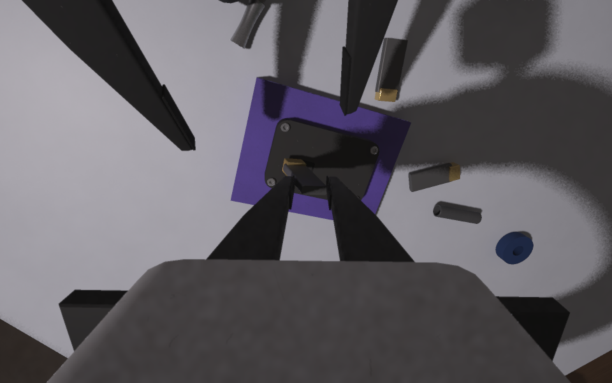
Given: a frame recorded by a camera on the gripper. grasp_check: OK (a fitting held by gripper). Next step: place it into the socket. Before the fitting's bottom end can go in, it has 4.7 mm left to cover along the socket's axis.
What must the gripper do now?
Tilt the fitting's rear end 10.9° left and 8.3° toward the camera, pivoting on its tip. Twist it 4.5° clockwise, as seen from its rear end. Shift the fitting 7 mm right and 7 mm away from the camera. Then guide it straight in.
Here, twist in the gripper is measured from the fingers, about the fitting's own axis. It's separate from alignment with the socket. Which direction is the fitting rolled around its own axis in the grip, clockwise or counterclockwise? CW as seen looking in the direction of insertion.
Clockwise
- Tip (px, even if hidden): (291, 165)
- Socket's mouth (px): (303, 168)
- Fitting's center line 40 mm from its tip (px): (312, 188)
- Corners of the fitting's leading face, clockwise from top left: (284, 158), (301, 159), (298, 171), (282, 170)
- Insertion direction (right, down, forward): [-0.13, -0.37, 0.92]
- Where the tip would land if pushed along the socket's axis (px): (291, 163)
